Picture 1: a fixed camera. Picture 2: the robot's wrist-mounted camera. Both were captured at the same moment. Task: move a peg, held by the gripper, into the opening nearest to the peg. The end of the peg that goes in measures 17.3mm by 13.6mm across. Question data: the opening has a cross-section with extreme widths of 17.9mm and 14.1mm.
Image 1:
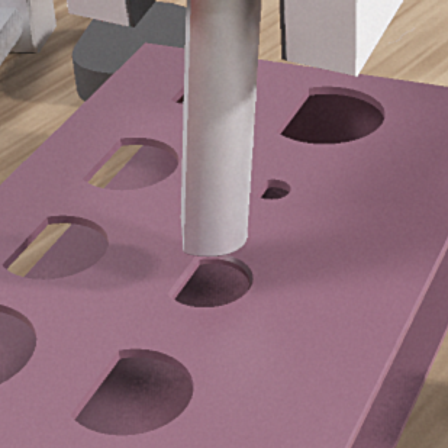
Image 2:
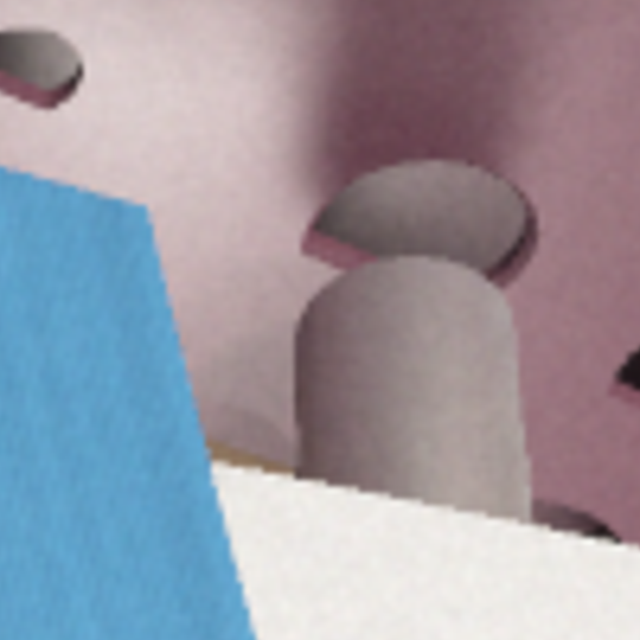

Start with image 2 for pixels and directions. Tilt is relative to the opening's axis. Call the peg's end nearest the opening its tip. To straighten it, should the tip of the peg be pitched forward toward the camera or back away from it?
The tip should be pitched forward toward the camera.
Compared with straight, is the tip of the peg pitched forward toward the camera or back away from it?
The tip is pitched back away from the camera.
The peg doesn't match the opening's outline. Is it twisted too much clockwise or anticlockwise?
anticlockwise
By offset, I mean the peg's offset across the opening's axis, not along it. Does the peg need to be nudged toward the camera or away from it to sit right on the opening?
Away from it
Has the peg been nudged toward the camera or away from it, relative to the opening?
Toward it
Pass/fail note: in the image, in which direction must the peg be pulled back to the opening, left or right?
Right
